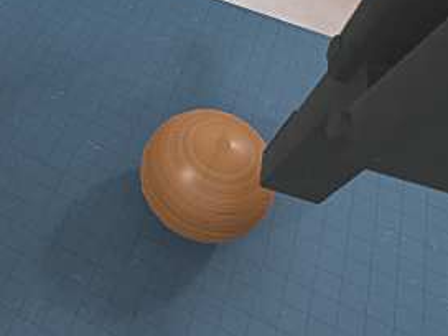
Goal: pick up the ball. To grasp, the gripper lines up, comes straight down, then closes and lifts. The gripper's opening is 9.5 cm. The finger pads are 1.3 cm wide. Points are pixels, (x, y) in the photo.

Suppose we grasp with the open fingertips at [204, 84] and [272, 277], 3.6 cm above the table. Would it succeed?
Yes.
